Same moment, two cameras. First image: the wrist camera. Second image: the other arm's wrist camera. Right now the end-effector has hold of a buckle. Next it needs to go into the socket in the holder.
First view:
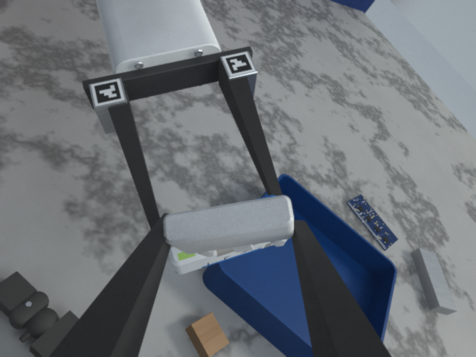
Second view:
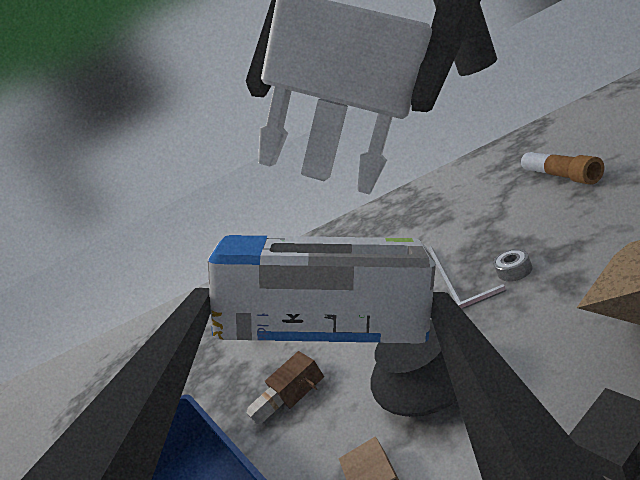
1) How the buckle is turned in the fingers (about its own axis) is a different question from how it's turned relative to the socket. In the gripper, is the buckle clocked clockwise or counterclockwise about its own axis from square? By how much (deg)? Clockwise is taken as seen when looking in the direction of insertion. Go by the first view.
10° counterclockwise
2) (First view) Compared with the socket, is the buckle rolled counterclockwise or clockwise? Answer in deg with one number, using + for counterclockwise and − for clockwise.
-11
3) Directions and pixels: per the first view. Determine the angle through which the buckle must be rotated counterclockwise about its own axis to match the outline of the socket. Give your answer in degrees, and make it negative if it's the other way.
11
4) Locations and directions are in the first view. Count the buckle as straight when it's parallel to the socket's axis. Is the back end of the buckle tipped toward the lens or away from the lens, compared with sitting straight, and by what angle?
Toward the lens, 7°
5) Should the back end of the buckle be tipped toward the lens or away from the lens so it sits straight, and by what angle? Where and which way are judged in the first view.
Away from the lens, 7°
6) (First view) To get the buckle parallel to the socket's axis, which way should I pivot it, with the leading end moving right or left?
left
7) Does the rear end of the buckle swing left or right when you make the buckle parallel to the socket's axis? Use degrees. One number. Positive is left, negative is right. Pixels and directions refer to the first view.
-11
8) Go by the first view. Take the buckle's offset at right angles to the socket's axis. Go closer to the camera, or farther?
Farther.
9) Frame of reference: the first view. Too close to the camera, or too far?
Too close.
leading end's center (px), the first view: [243, 243]
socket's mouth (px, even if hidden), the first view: [216, 226]
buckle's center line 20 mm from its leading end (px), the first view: [237, 233]
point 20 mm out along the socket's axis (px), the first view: [217, 212]
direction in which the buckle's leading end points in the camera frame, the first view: [0.13, 0.33, 0.93]
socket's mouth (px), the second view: [340, 248]
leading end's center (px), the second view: [315, 177]
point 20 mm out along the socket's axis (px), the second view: [343, 168]
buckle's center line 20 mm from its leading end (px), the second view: [333, 101]
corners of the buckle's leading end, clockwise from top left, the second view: [257, 163], [264, 160], [372, 190], [369, 194]
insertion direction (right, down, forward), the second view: [-0.02, 0.95, 0.31]
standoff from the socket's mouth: 15.1 mm
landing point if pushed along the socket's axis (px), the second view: [314, 231]
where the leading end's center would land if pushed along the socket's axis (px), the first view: [240, 252]
